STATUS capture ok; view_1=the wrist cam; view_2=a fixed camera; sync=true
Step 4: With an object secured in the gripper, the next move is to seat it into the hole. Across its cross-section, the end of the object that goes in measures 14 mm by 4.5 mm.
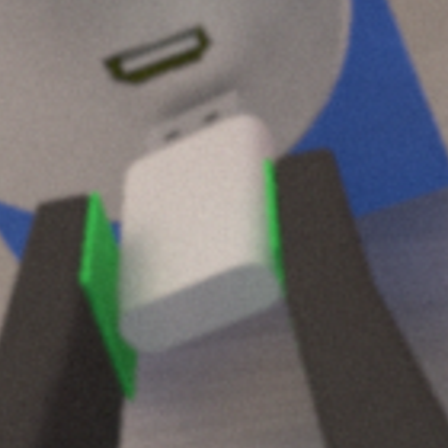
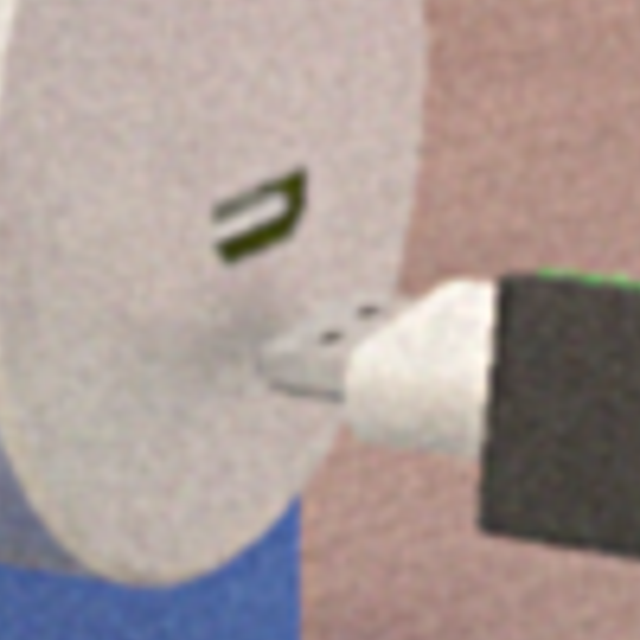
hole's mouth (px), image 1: x=159, y=57
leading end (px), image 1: x=198, y=121
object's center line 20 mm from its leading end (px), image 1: x=198, y=208
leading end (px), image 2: x=302, y=345
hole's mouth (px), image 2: x=259, y=219
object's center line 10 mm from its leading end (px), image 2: x=415, y=361
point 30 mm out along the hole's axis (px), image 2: x=605, y=265
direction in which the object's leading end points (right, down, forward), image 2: [-0.90, -0.15, 0.40]
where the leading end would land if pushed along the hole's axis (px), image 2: x=270, y=340
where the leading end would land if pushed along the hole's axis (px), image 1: x=198, y=109
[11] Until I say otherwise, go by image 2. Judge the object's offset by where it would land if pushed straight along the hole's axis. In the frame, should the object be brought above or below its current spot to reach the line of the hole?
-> Above
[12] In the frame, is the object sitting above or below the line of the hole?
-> Below
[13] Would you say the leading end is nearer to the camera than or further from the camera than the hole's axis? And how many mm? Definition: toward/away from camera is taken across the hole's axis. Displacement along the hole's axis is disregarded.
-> 4.4 mm further
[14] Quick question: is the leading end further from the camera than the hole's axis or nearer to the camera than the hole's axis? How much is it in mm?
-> 4.4 mm further
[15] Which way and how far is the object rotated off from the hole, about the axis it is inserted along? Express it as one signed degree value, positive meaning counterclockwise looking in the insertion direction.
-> +6°
